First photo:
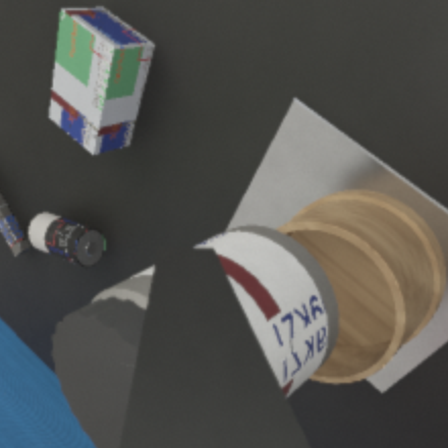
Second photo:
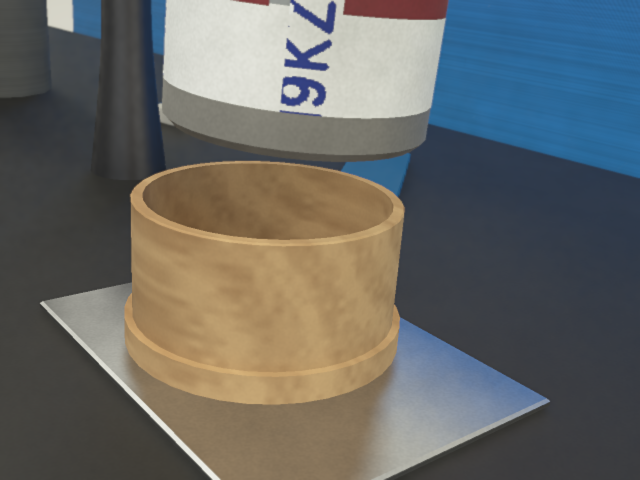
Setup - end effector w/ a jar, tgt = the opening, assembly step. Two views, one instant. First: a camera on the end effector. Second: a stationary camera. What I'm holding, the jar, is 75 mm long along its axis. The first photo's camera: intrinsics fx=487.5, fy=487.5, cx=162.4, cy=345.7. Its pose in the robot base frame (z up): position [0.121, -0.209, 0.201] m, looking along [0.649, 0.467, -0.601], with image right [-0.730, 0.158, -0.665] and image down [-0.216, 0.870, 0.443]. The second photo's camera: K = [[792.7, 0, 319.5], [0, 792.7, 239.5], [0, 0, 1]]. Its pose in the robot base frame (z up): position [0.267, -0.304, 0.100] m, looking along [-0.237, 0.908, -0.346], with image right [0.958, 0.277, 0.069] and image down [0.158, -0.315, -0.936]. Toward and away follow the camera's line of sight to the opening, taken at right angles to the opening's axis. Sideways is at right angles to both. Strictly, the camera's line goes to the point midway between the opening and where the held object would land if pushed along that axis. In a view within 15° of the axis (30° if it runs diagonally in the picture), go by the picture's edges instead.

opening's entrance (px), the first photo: (313, 307)
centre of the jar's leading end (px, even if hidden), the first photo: (265, 303)
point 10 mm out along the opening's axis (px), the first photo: (300, 318)
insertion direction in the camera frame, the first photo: [0.67, -0.44, 0.60]
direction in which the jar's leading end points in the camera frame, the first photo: [0.70, -0.44, 0.57]
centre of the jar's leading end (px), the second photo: (294, 127)
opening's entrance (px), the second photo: (269, 196)
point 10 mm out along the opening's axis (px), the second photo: (271, 157)
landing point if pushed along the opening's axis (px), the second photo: (289, 211)
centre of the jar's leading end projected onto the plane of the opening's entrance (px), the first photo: (293, 283)

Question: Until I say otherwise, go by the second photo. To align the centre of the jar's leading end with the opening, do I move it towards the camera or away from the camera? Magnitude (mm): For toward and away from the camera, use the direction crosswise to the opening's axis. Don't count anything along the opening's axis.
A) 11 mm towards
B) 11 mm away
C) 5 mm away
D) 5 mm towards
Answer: B

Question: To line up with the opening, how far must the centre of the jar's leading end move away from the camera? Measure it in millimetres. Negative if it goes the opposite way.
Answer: +11

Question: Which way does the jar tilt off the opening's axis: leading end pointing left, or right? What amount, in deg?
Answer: left, 3°

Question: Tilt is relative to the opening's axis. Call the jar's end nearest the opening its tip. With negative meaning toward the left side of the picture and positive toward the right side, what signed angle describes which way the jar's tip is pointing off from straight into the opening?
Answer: -3°

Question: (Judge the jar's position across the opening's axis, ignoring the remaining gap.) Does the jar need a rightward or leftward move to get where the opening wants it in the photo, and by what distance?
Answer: Leftward, 5 mm

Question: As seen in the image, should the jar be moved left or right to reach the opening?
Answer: Left

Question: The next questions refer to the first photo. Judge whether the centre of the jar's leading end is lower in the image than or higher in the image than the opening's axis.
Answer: higher

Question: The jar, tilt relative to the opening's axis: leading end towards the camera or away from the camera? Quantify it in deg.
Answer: towards, 2°

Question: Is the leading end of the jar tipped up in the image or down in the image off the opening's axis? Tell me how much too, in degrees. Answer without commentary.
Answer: down, 1°
